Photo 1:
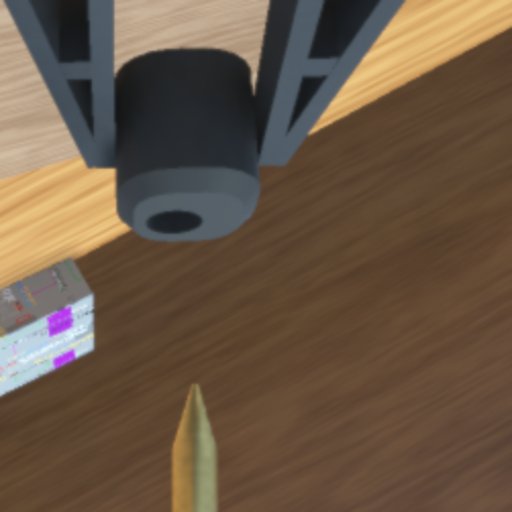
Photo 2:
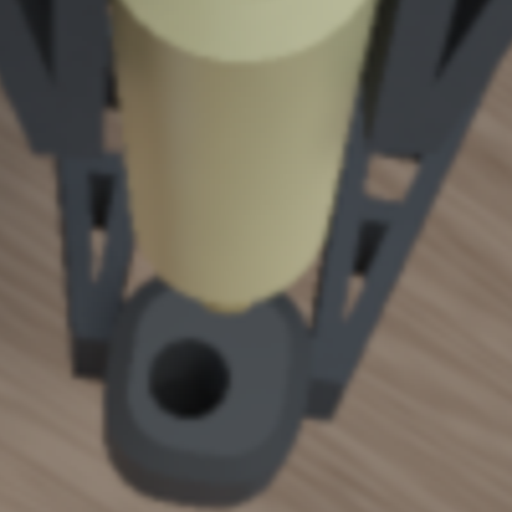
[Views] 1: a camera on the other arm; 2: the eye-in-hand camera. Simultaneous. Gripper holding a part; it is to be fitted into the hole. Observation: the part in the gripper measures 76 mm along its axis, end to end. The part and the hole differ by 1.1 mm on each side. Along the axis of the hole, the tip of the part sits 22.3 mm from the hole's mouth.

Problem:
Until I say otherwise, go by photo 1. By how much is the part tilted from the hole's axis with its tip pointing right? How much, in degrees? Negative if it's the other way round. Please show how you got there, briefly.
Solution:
Tip at (195, 384)
10 mm back along its center line: (194, 466)
If it were straight, that would be at (198, 466)
The difference has a component of 4.1 px left
At about 8.48 px/mm, that's 4.1 / 8.48 = 0.5 mm
Its tail end leans asin(0.5 / 10) = 3° that way, so its tip points right
So: 3

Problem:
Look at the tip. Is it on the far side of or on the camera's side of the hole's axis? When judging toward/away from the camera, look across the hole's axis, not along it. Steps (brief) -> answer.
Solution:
Tip at (195, 384), hole at (174, 222)
Gap along the axis ≈ 22.3 mm
Pushed straight in, it lands at (187, 216)
Its miss has a component of 5.2 px towards the camera
Scale that way ≈ 3.11 px/mm
Offset = 5.2 / 3.11 = 1.7 mm
So: Camera's side
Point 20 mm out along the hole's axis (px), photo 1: (180, 369)
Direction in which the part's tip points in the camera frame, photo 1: [0.03, -0.96, 0.28]
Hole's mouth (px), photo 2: (188, 379)
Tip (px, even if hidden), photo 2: (225, 304)
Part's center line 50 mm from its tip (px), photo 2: (235, 94)
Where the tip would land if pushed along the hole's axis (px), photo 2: (209, 362)

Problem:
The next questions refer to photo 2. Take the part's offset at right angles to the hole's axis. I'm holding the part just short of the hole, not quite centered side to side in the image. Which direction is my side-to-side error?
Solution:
Rightward.

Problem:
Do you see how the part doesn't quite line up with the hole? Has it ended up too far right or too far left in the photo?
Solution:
It's ended up too far right.
